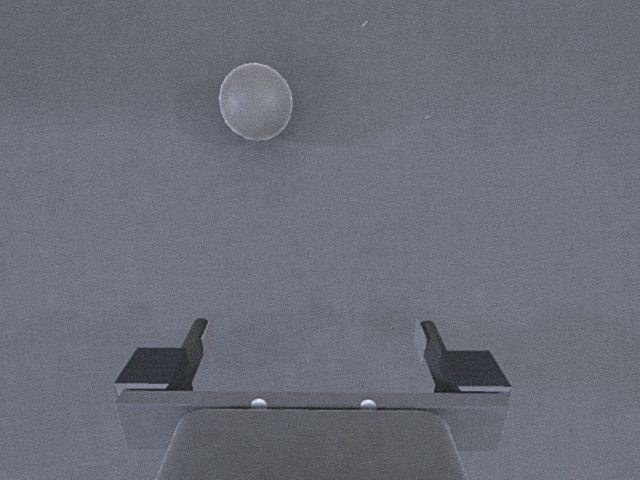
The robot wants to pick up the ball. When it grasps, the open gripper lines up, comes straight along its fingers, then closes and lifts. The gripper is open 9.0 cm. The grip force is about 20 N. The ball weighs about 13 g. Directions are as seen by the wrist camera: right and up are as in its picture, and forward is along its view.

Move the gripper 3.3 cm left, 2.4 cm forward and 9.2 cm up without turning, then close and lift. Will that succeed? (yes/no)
no

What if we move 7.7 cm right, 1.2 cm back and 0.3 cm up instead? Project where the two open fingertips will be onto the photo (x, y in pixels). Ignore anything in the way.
[390, 327] and [606, 329]
